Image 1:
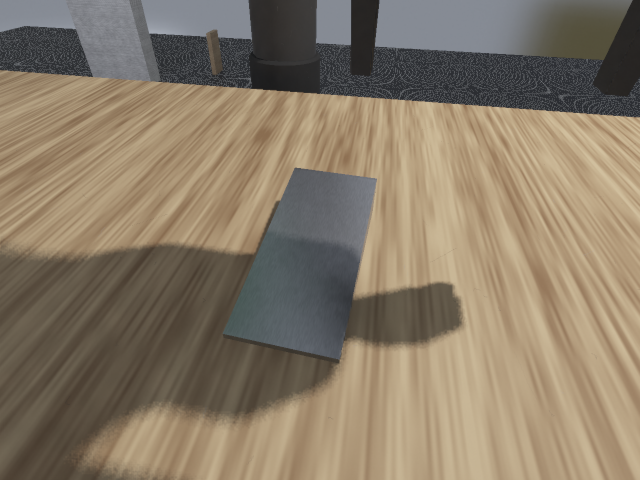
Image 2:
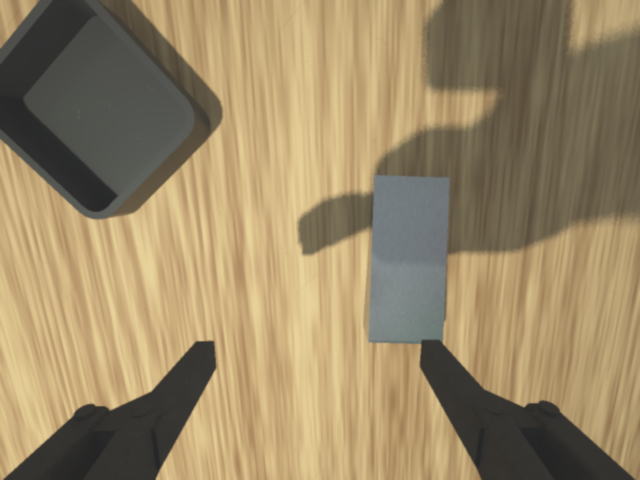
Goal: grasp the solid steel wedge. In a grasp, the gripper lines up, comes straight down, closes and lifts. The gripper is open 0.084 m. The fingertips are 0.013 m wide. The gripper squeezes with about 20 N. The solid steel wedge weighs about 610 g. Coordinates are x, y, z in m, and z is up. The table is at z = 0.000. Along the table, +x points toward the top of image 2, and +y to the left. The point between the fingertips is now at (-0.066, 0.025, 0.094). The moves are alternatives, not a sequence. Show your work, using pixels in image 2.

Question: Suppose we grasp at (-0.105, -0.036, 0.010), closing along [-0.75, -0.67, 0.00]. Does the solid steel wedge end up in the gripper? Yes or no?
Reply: Open fingertips: (365, 292) and (436, 370)
Their height above the table: 0.010 m
Way in: a finger hits the solid steel wedge at (370, 294).
Answer: No

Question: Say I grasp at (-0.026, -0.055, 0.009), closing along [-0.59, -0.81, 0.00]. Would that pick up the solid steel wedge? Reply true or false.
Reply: Open fingertips: (387, 188) and (480, 260)
Their height above the table: 0.009 m
Way in: clear.
The fingers overlap it by 0.003 m from their tips.
They meet a corner or a slope.
That's too steep for friction to hold.
Answer: false
